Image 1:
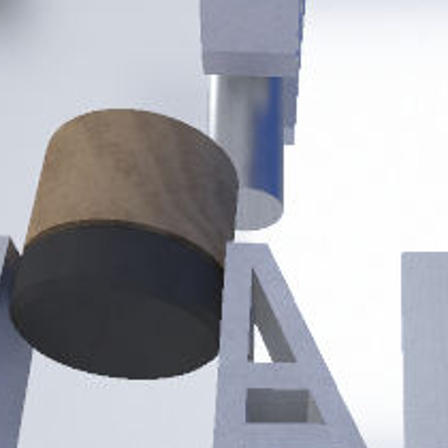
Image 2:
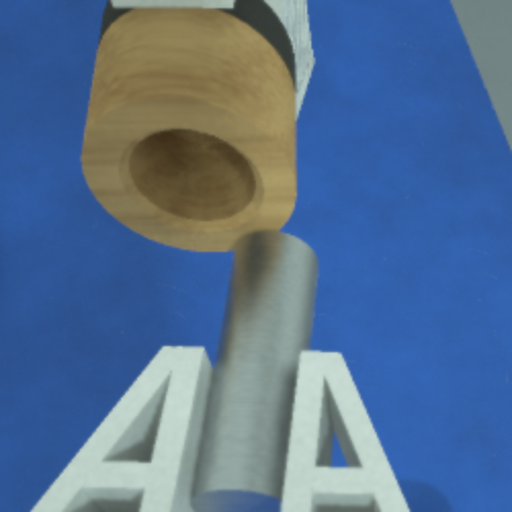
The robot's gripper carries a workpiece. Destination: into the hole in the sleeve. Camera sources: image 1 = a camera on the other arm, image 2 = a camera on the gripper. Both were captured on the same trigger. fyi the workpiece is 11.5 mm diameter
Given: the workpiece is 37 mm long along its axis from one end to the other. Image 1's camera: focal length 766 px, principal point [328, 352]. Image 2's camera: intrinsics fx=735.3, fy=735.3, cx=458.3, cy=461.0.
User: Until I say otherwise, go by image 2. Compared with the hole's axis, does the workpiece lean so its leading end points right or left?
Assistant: right

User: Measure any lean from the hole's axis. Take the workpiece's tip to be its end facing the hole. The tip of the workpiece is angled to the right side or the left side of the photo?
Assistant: It is angled to the right side.

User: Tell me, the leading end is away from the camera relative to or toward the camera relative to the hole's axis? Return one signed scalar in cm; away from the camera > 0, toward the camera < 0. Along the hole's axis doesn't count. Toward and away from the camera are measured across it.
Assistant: 1.0

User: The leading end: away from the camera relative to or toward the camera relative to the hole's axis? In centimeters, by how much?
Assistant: 1.0 cm away

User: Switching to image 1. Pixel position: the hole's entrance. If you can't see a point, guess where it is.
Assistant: [144, 177]

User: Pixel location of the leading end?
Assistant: [243, 210]

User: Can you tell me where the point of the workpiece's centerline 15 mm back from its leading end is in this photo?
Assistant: [245, 123]

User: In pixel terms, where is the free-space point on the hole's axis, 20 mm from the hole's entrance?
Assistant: [161, 67]

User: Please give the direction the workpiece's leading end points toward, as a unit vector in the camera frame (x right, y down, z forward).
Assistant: [0.02, 0.93, -0.36]

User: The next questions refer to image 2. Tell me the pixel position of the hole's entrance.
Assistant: [193, 184]

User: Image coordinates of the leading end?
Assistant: [276, 260]

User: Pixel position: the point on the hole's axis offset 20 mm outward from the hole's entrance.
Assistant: [184, 319]

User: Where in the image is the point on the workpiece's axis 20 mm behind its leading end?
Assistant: [260, 383]

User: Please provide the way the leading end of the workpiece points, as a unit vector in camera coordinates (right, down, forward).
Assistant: [0.00, -0.89, 0.45]

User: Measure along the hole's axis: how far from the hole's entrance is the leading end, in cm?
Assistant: 0.2 cm

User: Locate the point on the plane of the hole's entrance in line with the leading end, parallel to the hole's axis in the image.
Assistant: [277, 251]

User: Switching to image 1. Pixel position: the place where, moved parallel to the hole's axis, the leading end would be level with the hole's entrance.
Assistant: [242, 219]
